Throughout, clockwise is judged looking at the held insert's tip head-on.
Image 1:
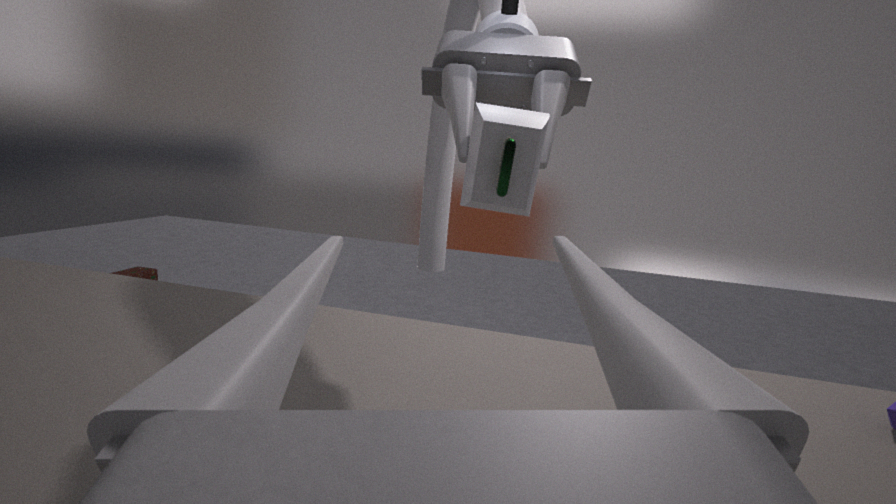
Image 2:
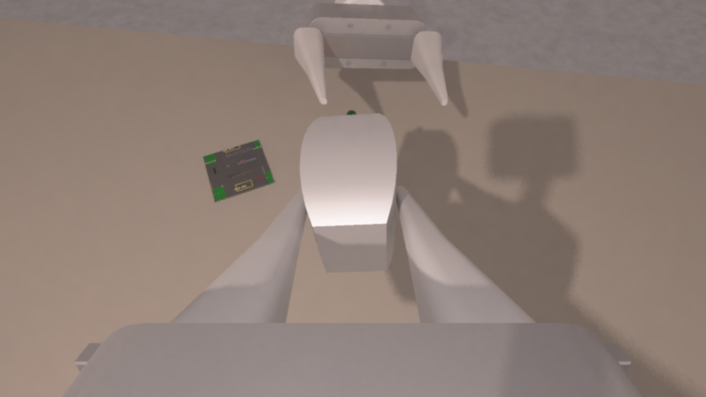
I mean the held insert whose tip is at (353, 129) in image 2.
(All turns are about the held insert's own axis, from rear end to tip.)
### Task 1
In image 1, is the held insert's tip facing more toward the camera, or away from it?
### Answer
Toward
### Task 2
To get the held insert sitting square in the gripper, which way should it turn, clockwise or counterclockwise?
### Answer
Counterclockwise
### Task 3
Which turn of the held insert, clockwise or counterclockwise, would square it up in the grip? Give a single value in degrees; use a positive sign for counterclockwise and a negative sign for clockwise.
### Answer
4
